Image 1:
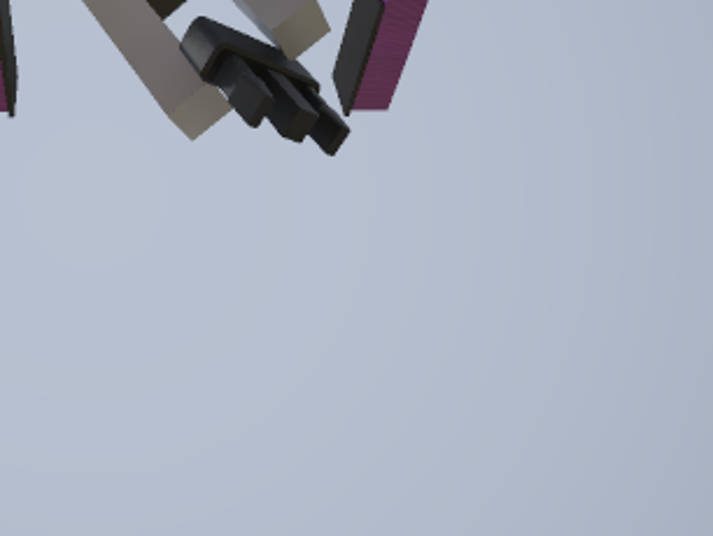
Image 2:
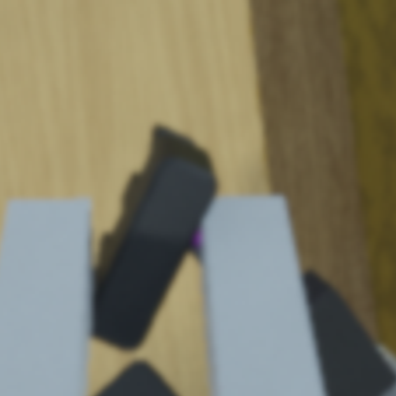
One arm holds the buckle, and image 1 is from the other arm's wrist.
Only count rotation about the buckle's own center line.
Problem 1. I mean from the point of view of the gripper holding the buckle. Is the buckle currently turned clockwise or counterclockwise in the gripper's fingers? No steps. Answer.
Clockwise
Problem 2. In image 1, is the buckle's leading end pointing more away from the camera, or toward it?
Toward
